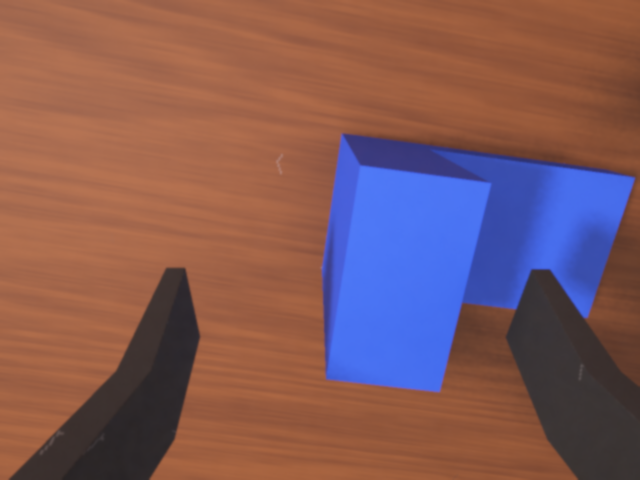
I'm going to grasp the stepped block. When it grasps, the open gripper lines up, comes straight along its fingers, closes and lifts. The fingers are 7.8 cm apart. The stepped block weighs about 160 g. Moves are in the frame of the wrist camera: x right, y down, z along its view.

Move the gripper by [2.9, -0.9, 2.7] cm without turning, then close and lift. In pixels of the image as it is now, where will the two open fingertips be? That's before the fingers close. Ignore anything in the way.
[315, 263] and [577, 264]

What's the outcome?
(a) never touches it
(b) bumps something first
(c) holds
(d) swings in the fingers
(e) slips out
c
